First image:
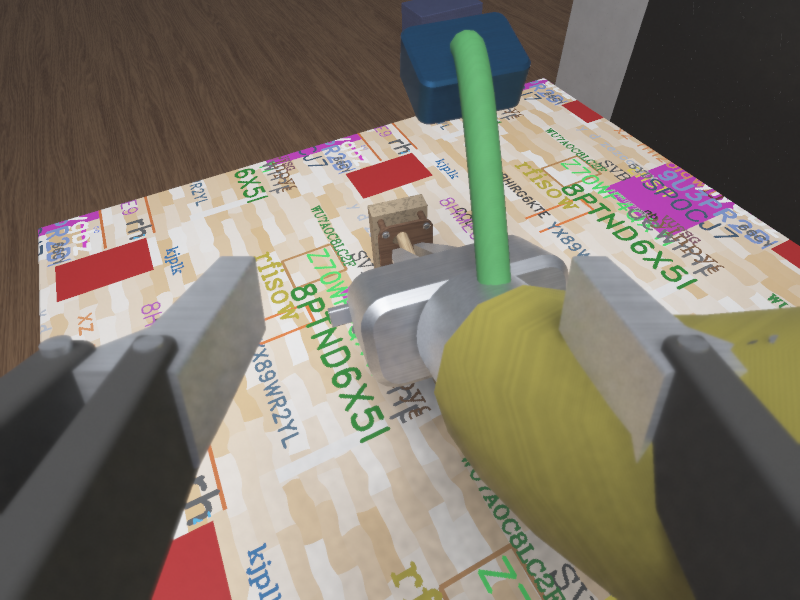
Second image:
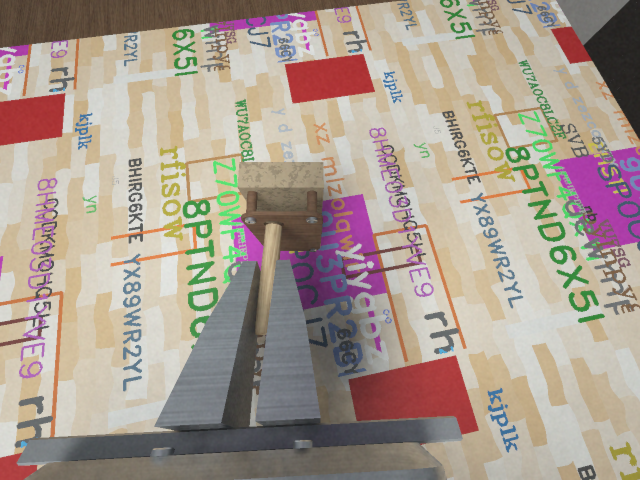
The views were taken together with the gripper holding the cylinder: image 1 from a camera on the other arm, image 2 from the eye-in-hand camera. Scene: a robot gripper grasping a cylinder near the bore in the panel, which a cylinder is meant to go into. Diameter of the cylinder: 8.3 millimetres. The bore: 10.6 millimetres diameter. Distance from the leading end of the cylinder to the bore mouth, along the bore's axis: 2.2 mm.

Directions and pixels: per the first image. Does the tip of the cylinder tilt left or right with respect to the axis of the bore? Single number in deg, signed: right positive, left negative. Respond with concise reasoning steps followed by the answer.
Tip at (401, 236)
10 mm back along its center line: (405, 244)
If it were straight, that would be at (405, 245)
The difference has a component of 0.2 px left
At about 1.44 px/mm, that's 0.2 / 1.44 = 0.1 mm
Its back end leans asin(0.1 / 10) = 1° that way, so its tip points right
=> 1

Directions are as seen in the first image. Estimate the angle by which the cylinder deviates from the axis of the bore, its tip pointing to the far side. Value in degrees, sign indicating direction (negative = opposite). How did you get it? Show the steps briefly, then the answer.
If it were straight, the cylinder would be seen about 45° from end-on
It's seen about 39° from end-on
Its back end leans 45 - 39 = 6° to the near side, so its tip points to the far side
=> 6

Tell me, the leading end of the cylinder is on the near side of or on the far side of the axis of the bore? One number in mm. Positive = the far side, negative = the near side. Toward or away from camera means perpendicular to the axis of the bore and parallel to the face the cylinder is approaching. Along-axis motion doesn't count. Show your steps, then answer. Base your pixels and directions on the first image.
The first image: tip at (401, 236), bore at (399, 239)
The second image: tip at (274, 225), bore at (274, 224)
Let g be the gap along the axis, d the offset away from the first image's camera, and s the offset to the right in the first image
s ≈ 2.4 mm
In the first image it looks -1.8 mm out along the axis: 0.71 g + 0.71 d = -1.8
In the second image it looks 0.4 mm out along the axis: 0.95 g + 0.28 d - 0.13 s = 0.4
Solving: g = 2.1 mm, d = -4.7 mm
=> -4.7
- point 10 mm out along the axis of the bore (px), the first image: (403, 249)
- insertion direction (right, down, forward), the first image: [-0.28, -0.73, 0.62]
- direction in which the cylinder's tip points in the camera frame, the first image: [-0.24, -0.68, 0.70]
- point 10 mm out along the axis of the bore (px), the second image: (273, 242)
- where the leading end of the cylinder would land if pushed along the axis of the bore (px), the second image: (274, 221)
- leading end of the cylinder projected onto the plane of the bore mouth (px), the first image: (400, 234)

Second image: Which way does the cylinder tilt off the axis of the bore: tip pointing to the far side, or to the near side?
far side

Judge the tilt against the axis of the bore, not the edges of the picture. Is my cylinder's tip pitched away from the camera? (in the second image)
Yes.
